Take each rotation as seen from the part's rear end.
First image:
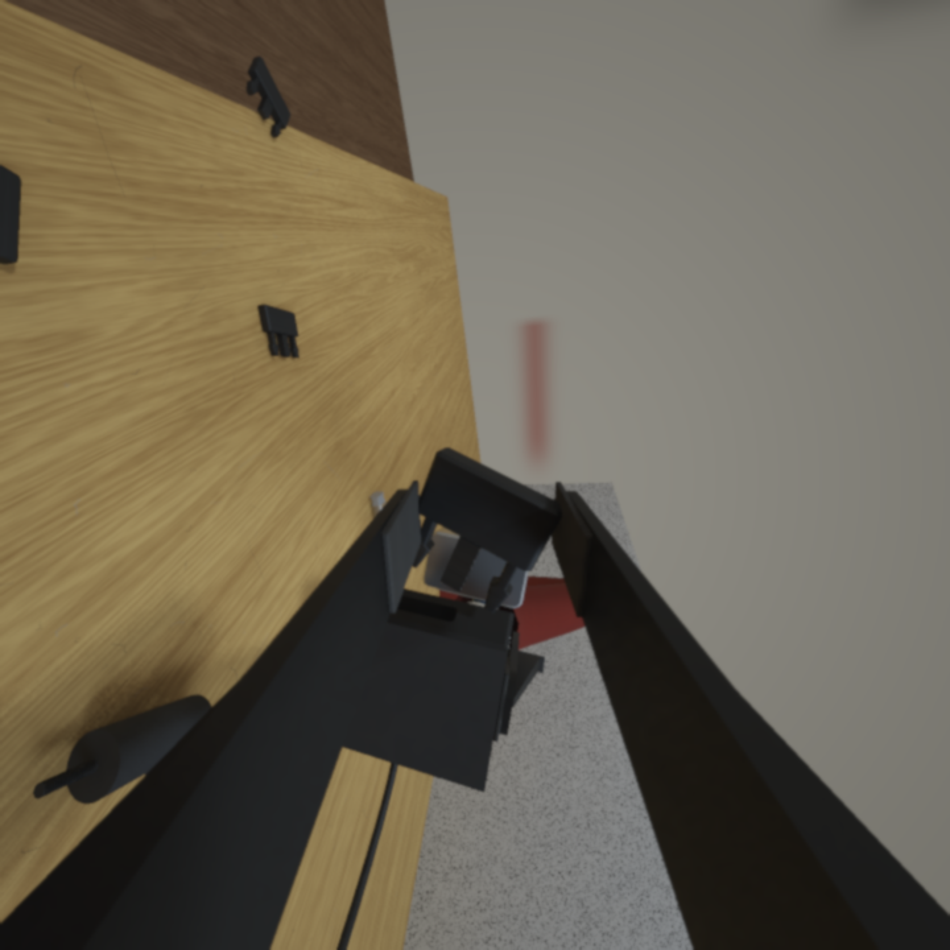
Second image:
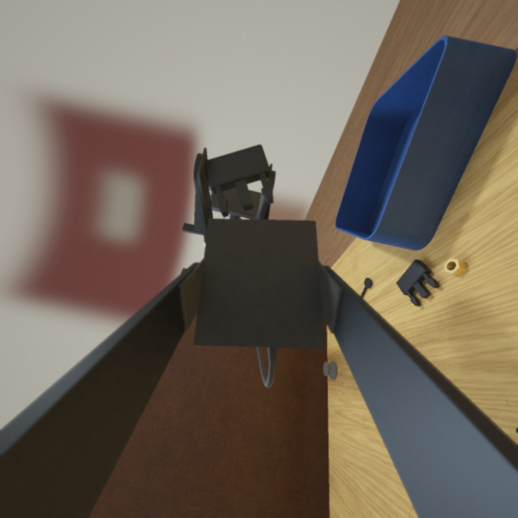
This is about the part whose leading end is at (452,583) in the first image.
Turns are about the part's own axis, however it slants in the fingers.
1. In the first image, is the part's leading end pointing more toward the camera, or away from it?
away

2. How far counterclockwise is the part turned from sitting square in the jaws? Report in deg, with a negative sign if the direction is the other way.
-17

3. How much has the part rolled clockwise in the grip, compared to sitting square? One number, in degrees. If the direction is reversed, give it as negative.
17
